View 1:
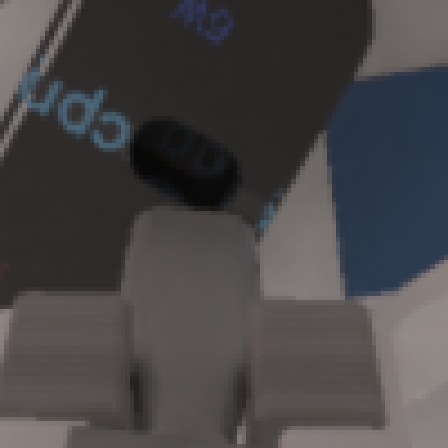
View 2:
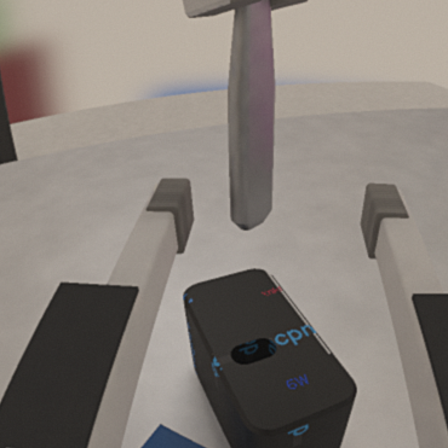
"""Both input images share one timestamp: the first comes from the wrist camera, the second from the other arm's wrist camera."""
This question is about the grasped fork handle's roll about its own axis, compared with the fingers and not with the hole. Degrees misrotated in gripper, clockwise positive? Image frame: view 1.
+5°
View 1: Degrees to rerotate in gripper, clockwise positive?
-5°
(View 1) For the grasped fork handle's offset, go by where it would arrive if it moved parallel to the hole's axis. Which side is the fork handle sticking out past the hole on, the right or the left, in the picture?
right
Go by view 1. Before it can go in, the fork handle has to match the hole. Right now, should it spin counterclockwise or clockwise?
clockwise
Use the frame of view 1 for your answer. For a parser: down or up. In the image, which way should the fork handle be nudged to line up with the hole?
down
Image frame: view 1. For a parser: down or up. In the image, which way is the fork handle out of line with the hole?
up
